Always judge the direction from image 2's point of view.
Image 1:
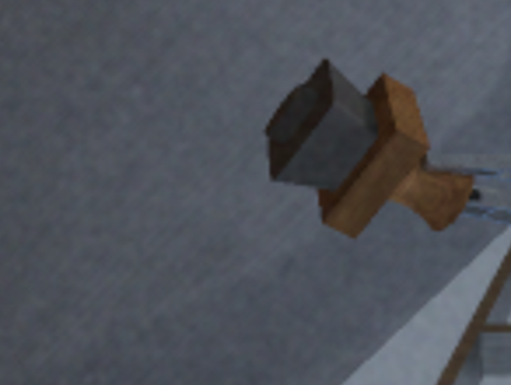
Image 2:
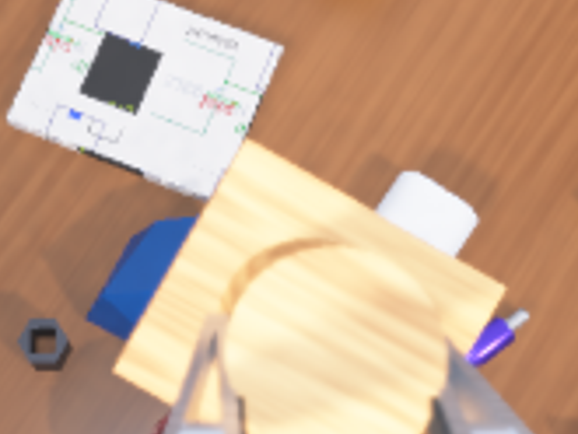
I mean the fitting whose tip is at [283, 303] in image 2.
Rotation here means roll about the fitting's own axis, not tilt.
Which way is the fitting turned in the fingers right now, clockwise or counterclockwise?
Clockwise

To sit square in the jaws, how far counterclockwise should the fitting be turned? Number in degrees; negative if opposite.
30

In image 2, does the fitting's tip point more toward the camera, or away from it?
Away
